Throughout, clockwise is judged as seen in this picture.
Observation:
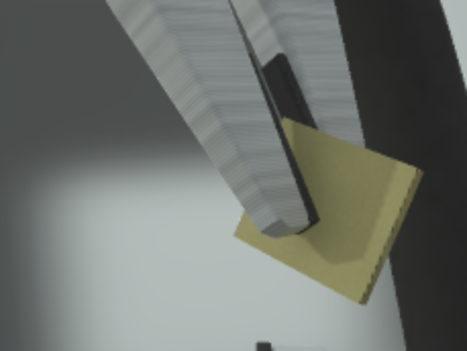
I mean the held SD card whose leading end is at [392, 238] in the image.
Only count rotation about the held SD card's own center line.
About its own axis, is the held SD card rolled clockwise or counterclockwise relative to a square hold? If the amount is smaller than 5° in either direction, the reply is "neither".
Clockwise
